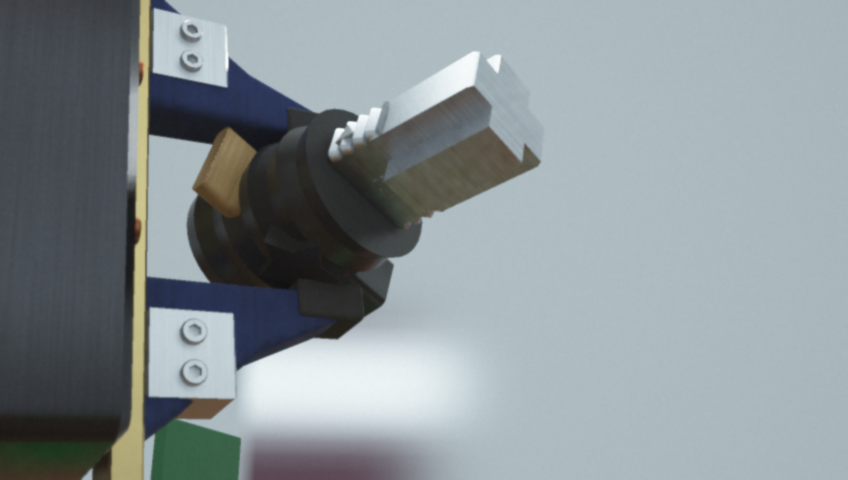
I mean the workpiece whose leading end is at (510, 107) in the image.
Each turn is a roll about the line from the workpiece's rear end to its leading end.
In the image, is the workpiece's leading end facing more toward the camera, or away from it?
toward
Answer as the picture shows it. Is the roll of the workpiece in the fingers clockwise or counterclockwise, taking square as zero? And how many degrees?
23.8° clockwise
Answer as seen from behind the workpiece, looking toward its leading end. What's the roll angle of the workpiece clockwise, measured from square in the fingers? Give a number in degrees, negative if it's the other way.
-23.8
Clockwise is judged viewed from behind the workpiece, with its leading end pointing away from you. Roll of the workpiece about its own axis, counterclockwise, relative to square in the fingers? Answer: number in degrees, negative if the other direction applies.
23.8
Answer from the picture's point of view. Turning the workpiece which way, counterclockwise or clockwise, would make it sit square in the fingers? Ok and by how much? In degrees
23.8° counterclockwise
